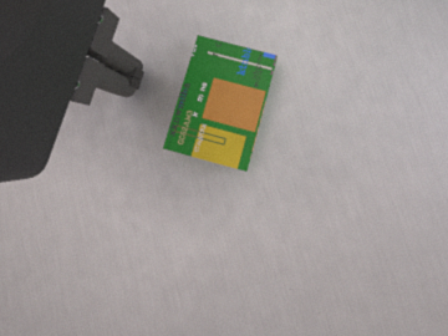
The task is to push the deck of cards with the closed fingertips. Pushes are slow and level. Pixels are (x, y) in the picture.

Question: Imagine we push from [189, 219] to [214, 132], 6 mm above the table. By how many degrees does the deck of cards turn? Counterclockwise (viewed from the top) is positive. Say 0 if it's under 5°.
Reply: 0
